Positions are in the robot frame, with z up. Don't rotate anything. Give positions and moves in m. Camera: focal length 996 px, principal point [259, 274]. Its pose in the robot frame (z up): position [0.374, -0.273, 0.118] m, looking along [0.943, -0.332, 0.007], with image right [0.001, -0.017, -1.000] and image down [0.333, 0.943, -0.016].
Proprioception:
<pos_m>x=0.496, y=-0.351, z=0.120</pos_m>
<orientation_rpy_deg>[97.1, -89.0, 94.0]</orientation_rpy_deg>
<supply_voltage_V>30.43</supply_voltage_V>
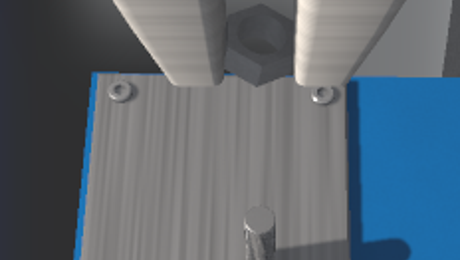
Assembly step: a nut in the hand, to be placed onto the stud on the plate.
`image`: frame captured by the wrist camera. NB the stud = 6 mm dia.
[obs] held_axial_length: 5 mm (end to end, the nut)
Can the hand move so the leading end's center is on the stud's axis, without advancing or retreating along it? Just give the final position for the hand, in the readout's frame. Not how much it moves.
x=0.496, y=-0.347, z=0.119
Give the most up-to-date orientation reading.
[97.1, -89.0, 94.0]
